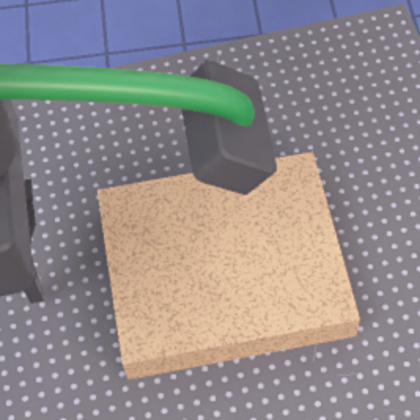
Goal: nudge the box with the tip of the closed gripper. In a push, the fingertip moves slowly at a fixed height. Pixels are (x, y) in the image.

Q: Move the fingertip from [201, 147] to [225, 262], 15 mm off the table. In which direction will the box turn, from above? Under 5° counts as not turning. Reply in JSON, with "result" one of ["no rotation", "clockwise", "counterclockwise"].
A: {"result": "no rotation"}
